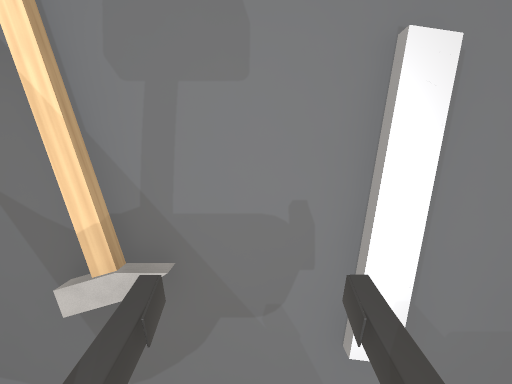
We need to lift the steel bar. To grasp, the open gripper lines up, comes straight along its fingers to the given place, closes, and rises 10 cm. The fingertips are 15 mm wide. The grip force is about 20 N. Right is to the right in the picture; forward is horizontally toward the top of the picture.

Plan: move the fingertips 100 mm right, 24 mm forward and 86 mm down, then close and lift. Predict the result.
It's held firmly, and lifts cleanly.

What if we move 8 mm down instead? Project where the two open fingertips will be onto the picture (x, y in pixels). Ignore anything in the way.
(168, 281) and (339, 280)

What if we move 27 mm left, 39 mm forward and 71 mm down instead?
(152, 185) and (271, 185)

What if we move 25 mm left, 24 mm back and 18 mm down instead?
(127, 318) and (283, 318)

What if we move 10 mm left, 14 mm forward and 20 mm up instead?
(117, 274) and (332, 274)
